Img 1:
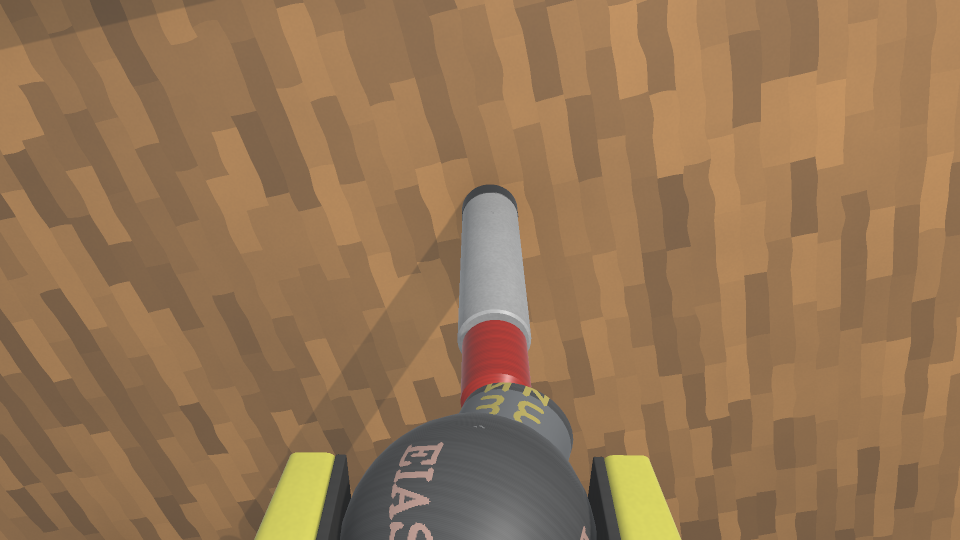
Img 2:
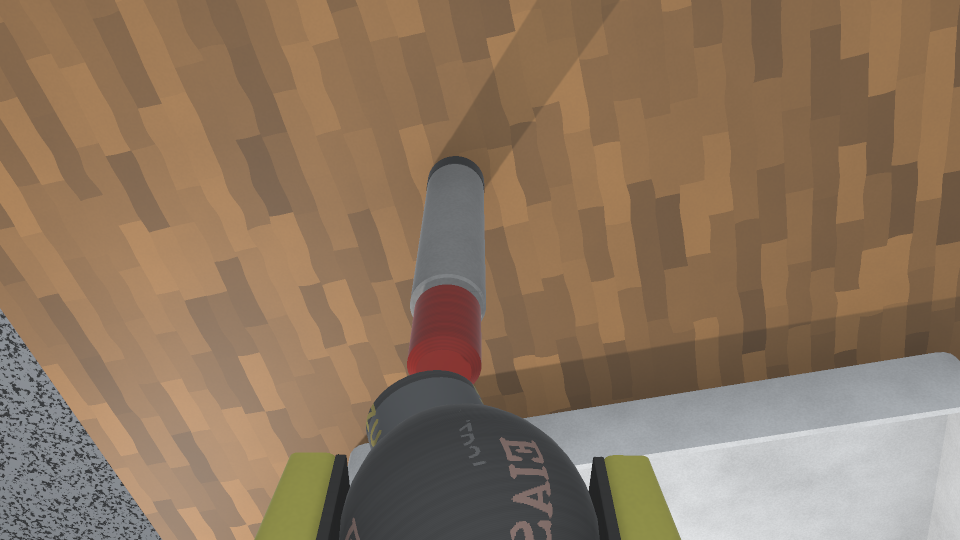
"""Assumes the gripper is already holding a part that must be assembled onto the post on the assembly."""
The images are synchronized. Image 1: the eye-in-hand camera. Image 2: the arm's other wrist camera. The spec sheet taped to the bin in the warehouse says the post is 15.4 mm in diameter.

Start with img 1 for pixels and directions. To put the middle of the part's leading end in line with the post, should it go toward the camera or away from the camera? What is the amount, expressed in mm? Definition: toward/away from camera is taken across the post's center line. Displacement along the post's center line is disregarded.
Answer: away, 2.9 mm
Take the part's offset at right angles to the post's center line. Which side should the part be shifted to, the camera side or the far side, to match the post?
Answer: The far side, 2.9 mm.
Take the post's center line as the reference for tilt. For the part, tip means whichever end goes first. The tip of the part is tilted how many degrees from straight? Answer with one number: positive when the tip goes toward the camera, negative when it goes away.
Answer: -3°
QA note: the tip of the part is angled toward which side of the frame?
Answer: Right
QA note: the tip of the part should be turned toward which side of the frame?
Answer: Left
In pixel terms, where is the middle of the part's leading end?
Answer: (516, 428)
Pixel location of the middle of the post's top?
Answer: (496, 408)
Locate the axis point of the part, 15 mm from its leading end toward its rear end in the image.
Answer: (494, 483)
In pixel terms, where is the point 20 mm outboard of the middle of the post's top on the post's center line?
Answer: (499, 480)
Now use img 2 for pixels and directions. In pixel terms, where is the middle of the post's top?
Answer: (443, 372)
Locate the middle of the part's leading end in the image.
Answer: (424, 415)
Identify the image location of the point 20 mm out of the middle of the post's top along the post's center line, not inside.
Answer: (439, 442)
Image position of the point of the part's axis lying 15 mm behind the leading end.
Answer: (445, 472)
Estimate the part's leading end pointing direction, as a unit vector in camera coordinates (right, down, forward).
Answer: [-0.31, -0.51, 0.80]
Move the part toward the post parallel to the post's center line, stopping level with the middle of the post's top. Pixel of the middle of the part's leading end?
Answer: (427, 384)
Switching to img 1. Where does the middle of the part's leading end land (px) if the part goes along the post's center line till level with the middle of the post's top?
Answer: (513, 396)
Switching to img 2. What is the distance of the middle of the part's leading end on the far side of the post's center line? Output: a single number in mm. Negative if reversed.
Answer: 3.4
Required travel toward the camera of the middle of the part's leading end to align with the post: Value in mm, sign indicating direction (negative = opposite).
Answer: 3.4
